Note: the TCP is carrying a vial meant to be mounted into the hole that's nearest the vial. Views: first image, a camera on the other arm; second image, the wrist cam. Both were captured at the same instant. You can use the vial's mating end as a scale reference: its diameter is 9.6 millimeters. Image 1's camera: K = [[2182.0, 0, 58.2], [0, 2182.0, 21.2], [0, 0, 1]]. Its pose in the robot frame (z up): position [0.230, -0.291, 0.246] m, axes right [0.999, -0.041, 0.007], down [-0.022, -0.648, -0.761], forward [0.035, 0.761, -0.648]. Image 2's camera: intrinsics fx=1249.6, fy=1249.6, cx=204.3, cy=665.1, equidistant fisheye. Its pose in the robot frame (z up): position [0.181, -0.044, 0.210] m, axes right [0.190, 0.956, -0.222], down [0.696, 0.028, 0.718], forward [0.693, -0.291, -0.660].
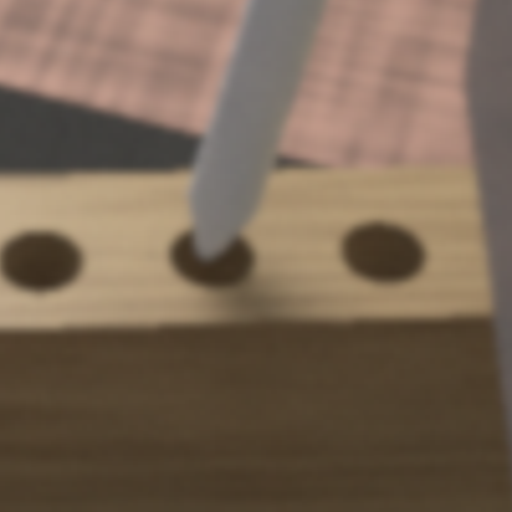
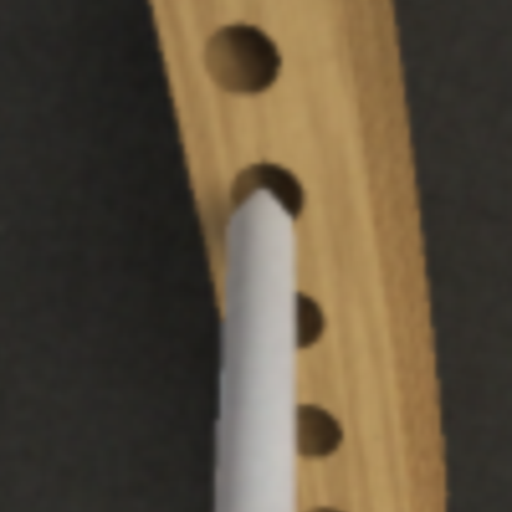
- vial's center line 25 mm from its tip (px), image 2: (259, 299)
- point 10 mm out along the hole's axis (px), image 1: (216, 203)
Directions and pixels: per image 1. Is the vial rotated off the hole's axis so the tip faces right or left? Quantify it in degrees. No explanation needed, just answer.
11.1 degrees left
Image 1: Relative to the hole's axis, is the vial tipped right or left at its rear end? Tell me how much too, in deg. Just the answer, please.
11.1 degrees right
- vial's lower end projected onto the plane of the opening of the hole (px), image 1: (205, 259)
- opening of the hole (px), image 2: (267, 196)
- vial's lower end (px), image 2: (261, 194)
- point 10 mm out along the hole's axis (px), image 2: (255, 223)
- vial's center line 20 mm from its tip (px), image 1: (245, 131)
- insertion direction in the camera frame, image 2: [0.22, -0.72, 0.66]
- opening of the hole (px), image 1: (212, 256)
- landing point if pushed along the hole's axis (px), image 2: (263, 191)
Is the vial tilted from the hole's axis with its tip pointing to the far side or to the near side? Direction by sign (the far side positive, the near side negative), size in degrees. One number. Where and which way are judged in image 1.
-9.7
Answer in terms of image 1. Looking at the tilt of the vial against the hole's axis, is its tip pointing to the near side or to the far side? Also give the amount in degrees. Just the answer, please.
9.7 degrees to the near side
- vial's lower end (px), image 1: (206, 252)
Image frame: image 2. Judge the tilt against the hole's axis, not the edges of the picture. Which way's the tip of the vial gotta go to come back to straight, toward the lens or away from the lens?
Away
